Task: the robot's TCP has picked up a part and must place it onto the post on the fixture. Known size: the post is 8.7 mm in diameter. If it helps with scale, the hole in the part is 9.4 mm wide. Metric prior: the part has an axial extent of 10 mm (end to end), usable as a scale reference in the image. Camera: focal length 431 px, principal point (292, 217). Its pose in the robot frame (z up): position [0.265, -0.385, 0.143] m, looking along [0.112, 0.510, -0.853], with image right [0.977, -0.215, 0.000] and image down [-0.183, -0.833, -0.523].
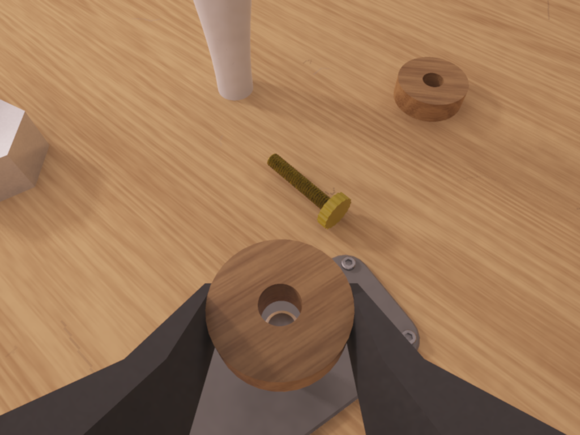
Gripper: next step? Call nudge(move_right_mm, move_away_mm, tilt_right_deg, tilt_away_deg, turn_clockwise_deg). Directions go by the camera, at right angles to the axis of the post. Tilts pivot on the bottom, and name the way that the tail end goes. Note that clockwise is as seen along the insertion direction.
nudge(0.0, 0.2, 0, 0, 0)
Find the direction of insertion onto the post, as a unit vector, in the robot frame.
[0.00, 0.00, -1.00]
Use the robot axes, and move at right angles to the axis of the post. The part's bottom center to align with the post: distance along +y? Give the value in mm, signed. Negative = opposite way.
0.2
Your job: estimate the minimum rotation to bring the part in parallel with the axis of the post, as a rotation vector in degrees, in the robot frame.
[0, 0, 0]
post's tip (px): (281, 326)
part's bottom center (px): (281, 320)
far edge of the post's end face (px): (280, 313)
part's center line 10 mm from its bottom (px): (280, 305)
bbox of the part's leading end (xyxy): [213, 259, 348, 391]
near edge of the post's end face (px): (282, 340)
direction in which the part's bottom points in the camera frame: [0.00, 0.52, 0.85]
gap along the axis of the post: 5.6 mm
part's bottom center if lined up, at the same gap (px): (281, 319)
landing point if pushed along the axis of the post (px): (281, 327)
